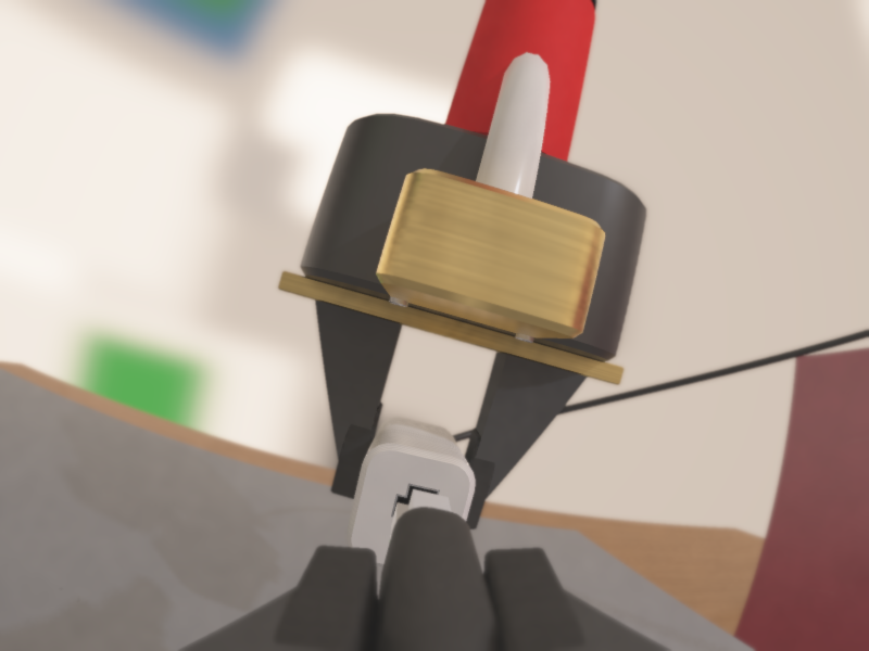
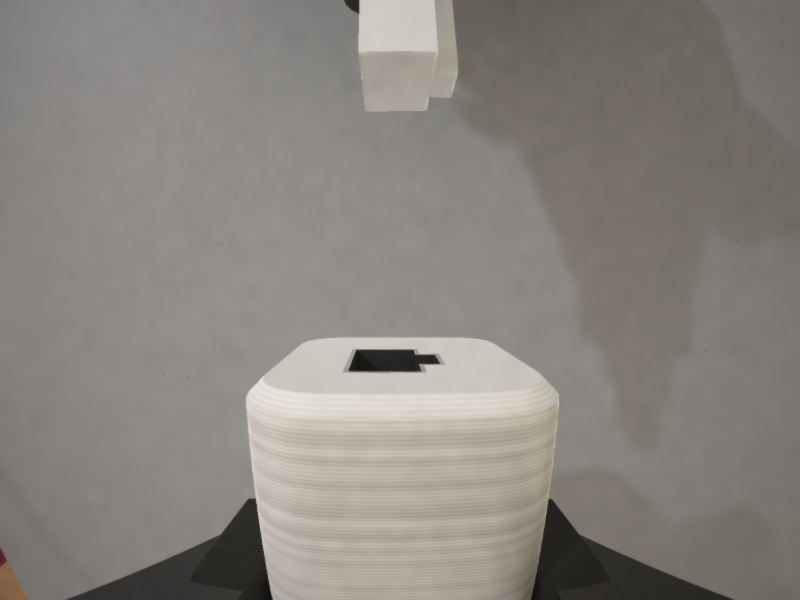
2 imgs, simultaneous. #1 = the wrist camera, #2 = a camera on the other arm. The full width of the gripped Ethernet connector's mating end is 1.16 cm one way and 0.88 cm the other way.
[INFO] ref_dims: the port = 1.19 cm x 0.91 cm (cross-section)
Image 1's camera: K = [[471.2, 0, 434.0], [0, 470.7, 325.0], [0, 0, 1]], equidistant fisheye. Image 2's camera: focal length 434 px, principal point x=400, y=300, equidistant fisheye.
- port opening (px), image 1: x=418, y=510
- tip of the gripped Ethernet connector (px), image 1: x=422, y=520
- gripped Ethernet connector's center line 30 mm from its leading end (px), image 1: x=428, y=610
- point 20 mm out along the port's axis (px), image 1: x=419, y=540
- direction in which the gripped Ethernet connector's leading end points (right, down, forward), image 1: [-0.05, 0.00, 1.00]
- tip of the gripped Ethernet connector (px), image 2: x=397, y=86
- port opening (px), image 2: x=384, y=359
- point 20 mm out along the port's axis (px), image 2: x=385, y=171
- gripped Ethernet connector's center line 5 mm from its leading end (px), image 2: x=396, y=44
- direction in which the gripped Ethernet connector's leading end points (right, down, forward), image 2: [0.02, 1.00, -0.02]
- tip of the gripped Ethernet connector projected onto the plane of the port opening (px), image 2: x=396, y=374
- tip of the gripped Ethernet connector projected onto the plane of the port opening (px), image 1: x=420, y=484
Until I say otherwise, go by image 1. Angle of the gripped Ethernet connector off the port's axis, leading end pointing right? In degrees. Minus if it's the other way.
0
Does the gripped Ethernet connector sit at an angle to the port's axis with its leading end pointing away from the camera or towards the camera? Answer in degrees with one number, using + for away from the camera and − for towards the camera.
-5
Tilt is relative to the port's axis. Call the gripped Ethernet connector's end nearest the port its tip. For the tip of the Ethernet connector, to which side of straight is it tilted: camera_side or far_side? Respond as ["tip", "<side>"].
["tip", "camera_side"]
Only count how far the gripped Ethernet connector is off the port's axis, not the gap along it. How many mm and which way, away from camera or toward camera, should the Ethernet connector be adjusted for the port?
7 mm away from the camera.
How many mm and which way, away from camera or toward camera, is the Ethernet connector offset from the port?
7 mm toward the camera.
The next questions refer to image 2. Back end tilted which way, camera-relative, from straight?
Away from the camera.
